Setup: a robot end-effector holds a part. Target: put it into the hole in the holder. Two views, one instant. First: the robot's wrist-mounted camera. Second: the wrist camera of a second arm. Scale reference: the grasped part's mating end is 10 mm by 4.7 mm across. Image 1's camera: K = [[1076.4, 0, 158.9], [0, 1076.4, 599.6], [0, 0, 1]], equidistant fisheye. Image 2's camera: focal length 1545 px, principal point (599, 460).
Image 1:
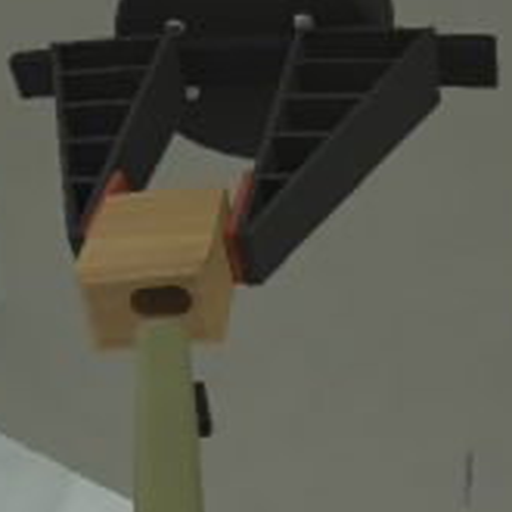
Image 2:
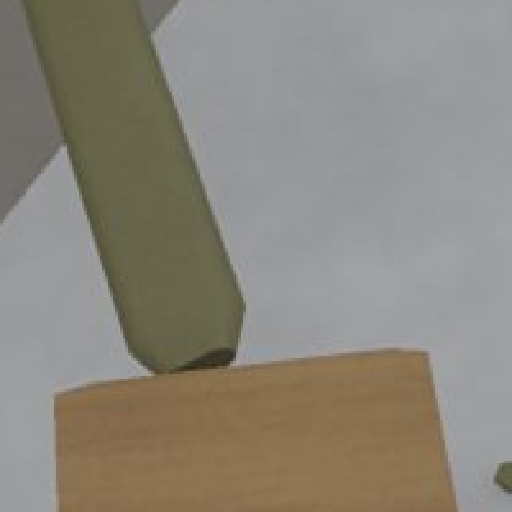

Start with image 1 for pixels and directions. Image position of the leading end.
(161, 327)
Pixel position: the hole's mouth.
(160, 302)
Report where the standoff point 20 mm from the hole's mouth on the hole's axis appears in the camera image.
(143, 359)
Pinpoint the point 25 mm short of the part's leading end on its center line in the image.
(164, 394)
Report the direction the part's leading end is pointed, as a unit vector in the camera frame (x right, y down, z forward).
[-0.01, -0.65, 0.76]
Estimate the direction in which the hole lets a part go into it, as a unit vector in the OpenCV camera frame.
[0.15, -0.71, 0.69]
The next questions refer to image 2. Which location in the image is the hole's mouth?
(212, 412)
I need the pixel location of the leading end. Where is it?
(200, 368)
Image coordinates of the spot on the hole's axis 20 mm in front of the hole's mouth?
(192, 211)
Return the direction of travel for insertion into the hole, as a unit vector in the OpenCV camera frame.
[0.21, 0.83, -0.51]
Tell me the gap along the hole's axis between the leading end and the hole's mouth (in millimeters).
6
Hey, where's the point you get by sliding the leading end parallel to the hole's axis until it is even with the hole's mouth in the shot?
(206, 429)
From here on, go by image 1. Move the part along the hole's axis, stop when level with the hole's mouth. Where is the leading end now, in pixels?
(166, 311)
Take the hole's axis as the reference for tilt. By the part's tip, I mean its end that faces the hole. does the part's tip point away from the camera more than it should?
yes
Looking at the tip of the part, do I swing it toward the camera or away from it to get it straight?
Toward
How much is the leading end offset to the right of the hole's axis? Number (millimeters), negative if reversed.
+2
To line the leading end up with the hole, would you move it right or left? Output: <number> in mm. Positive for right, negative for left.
-2
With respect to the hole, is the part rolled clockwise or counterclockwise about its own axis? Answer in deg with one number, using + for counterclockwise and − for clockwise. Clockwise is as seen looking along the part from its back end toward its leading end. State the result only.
-22
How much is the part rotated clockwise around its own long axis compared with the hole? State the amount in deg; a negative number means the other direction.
+22
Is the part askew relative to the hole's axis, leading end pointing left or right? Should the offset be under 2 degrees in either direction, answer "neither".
Left
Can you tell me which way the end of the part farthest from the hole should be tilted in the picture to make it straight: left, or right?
Left
